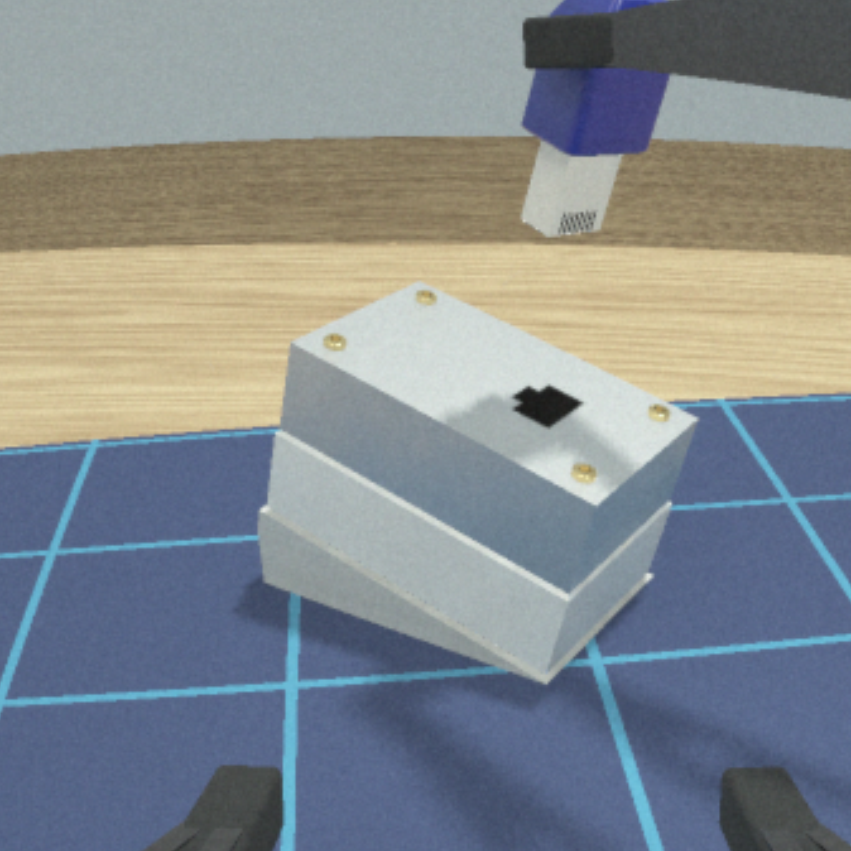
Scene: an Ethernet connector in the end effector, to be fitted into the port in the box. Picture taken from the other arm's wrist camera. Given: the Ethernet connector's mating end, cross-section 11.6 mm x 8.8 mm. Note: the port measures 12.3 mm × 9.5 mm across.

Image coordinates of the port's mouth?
(548, 406)
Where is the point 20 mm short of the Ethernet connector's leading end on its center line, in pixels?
(592, 110)
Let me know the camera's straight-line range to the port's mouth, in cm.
21.2 cm
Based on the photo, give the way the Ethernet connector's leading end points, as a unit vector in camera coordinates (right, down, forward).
[-0.23, 0.77, 0.59]
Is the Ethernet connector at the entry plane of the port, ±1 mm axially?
No
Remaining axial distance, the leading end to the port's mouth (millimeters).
31.6 mm
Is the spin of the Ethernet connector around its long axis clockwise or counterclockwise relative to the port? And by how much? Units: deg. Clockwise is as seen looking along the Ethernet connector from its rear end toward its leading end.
17° clockwise
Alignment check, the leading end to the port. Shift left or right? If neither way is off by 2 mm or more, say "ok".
Right
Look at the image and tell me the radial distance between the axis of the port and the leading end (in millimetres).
6.1
